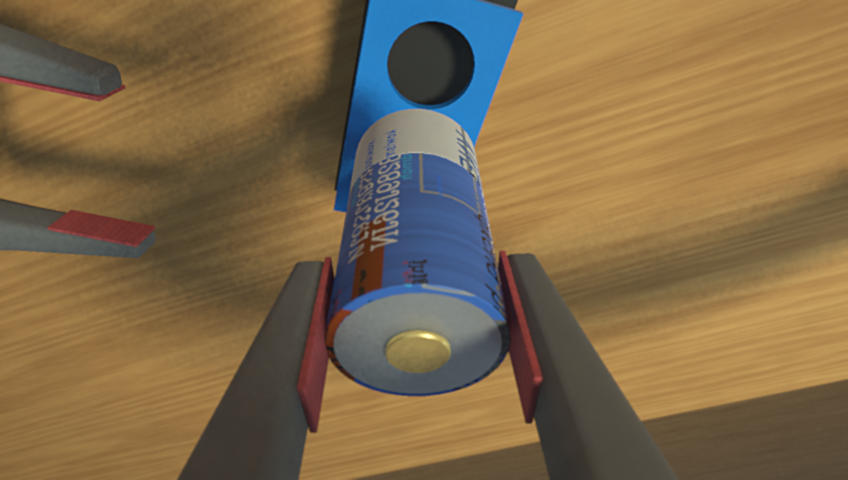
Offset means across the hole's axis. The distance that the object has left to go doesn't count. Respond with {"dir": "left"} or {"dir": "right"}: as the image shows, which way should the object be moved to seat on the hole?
{"dir": "right"}
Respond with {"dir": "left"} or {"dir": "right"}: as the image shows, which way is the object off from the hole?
{"dir": "left"}
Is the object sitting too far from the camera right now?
No
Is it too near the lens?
Yes
